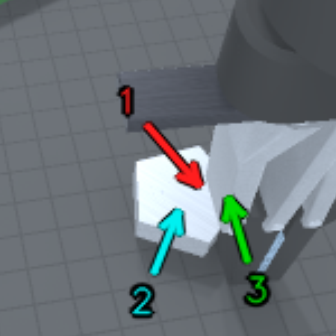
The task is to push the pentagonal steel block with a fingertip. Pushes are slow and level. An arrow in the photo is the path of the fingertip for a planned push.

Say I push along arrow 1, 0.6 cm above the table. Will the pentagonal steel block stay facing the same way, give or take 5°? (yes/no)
no
